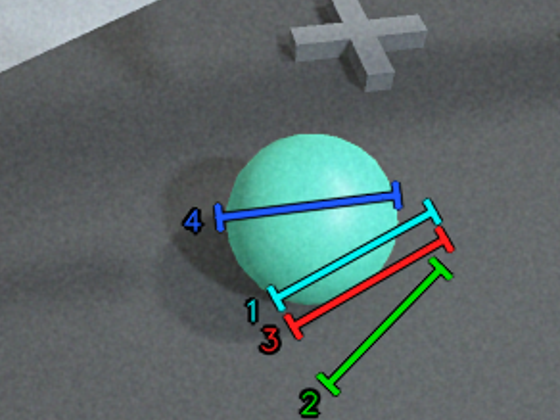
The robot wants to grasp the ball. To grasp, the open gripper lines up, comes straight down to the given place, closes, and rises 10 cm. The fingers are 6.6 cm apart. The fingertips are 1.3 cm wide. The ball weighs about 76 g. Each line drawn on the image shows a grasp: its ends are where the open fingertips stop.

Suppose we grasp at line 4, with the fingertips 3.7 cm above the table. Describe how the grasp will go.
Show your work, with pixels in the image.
Open fingertips: (219, 217) and (396, 195)
Way in: clear.
The fingers overlap it by 2.5 cm from their tips.
Width at the pads: 6.0 cm
Once gripped, the pads press on it about 10° from head-on.
Weight: about 76 g
Center of mass: (311, 218), 0.1 cm horizontally from the middle of where it's gripped
The pads can hold that.
Answer: It's held firmly, and lifts cleanly.
